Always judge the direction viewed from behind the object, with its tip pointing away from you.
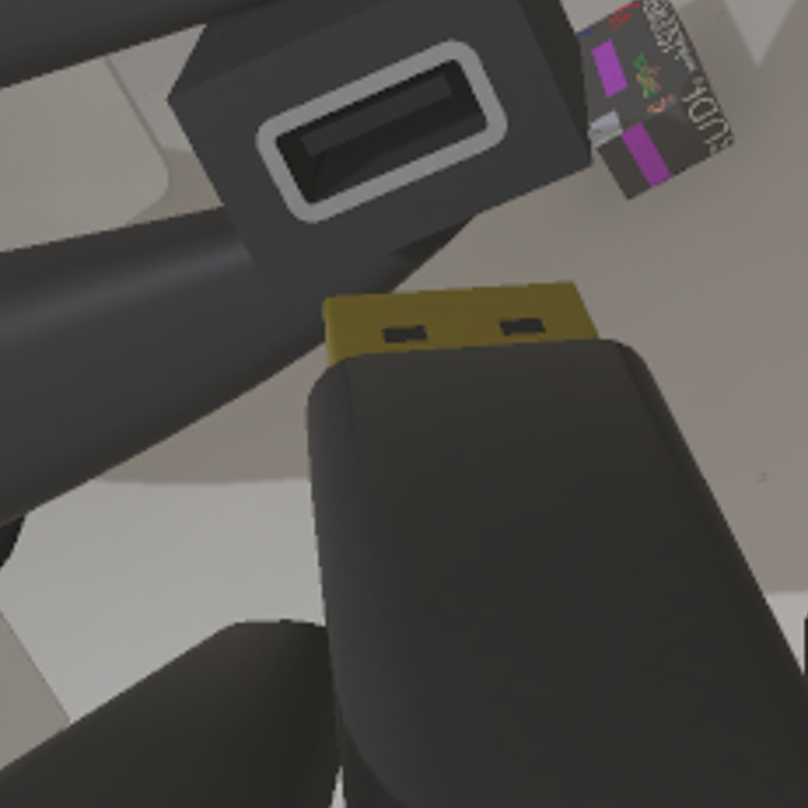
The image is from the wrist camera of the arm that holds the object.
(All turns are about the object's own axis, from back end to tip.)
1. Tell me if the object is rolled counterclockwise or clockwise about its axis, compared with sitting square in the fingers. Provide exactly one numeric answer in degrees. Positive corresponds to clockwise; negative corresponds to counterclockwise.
2
